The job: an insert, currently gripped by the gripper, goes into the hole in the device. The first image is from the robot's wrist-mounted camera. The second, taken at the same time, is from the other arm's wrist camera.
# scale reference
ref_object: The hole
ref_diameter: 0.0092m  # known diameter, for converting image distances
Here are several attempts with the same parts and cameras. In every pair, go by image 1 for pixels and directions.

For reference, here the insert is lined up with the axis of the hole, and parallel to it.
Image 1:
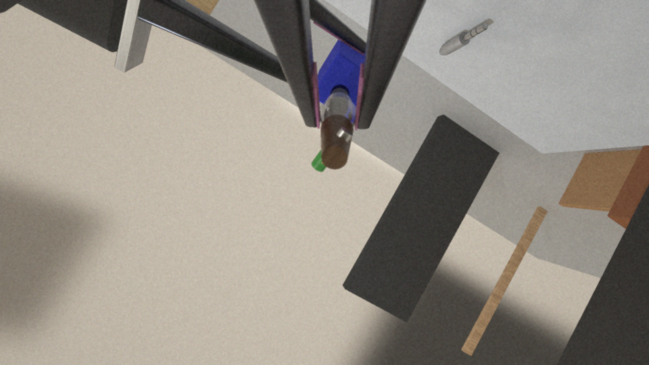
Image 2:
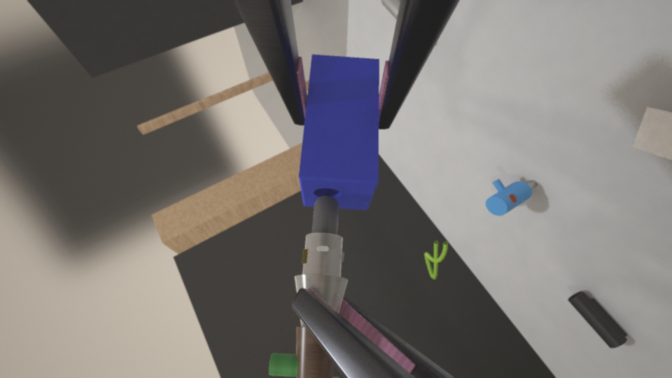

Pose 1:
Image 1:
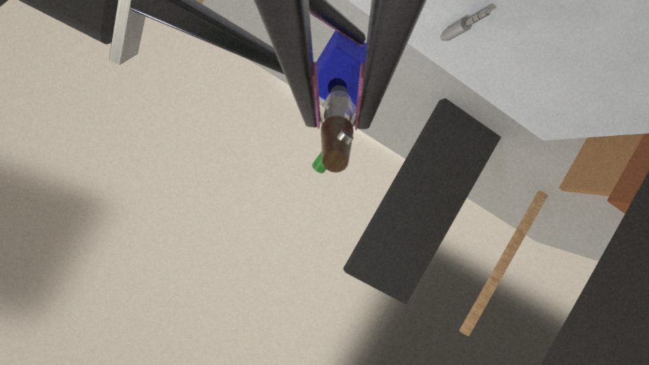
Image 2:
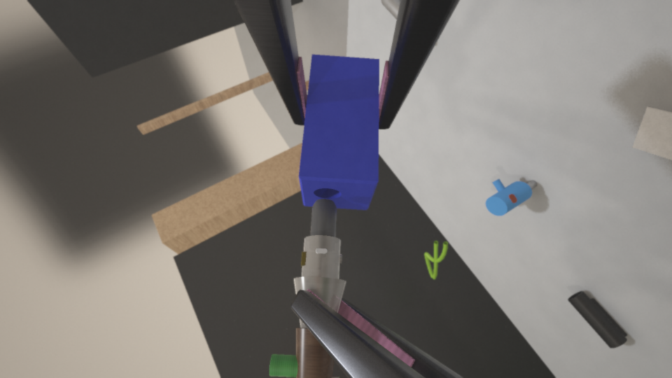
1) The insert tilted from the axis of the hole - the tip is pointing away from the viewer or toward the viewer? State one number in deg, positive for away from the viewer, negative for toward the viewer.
0

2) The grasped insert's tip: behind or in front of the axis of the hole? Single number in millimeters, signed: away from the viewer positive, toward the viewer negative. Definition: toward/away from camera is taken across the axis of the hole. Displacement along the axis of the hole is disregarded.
1
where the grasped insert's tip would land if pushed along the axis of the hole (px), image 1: [339, 90]
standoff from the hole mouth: 2 mm

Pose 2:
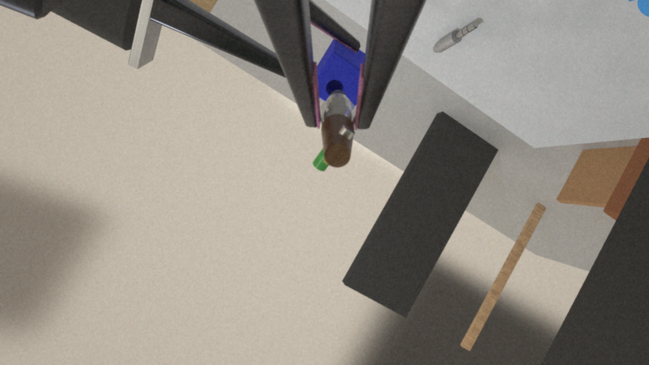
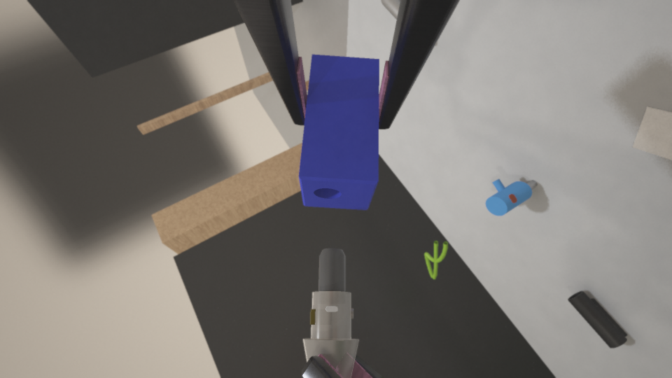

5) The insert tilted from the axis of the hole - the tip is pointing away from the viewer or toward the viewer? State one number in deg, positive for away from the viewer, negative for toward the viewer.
2

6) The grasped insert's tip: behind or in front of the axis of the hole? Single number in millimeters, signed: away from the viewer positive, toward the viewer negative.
-2
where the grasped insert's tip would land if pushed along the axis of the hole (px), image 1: [339, 85]
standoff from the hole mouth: 19 mm

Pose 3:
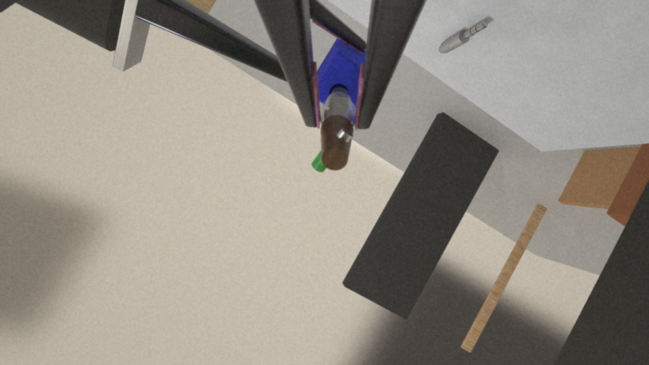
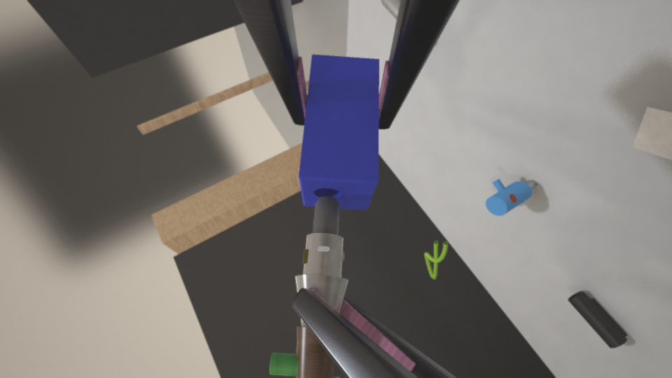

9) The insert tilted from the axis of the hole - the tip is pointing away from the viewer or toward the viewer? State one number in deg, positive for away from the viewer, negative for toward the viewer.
0

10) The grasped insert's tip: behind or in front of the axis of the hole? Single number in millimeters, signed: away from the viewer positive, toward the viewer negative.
0
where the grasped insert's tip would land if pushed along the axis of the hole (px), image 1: [339, 93]
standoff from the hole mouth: 2 mm
